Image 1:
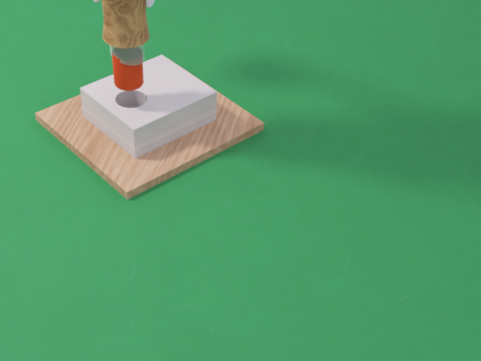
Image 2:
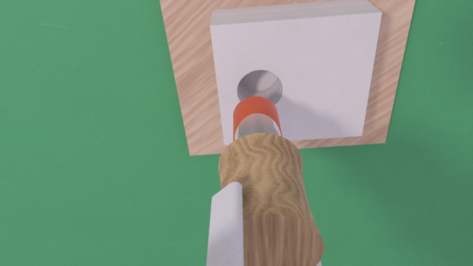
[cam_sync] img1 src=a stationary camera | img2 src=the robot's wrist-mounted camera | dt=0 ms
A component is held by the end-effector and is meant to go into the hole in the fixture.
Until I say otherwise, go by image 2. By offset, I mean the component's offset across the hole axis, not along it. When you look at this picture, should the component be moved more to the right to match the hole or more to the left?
right

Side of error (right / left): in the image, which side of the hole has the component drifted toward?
Left

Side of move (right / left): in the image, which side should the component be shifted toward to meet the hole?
Right

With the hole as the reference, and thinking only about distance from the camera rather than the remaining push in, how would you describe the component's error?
Further from the camera than the target

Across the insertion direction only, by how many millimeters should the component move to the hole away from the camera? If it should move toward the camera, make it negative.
-3 mm
